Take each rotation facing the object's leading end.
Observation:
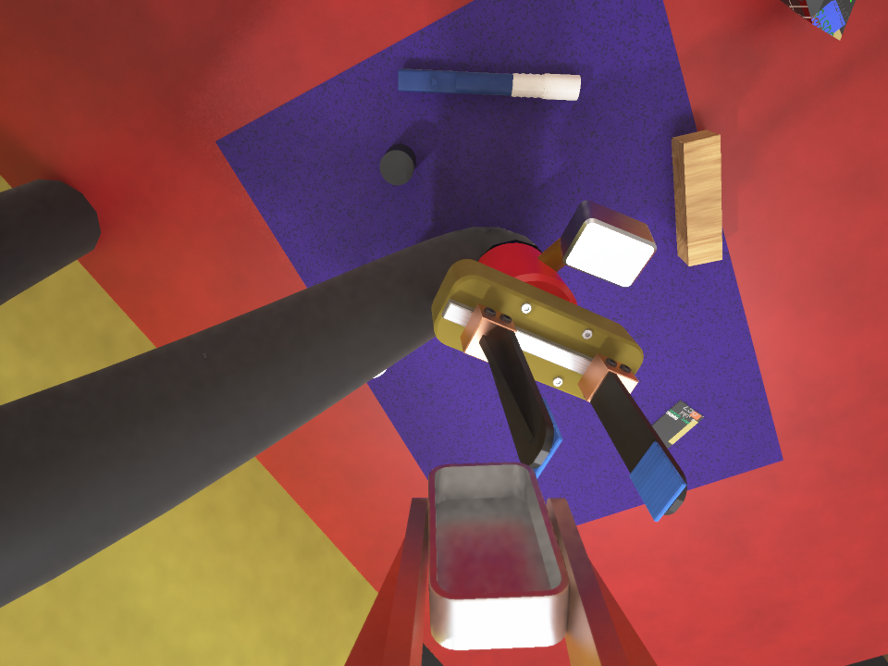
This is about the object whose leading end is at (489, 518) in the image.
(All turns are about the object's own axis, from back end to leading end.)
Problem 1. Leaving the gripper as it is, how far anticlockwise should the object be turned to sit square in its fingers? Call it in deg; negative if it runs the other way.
-3

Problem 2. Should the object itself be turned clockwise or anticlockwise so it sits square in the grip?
clockwise
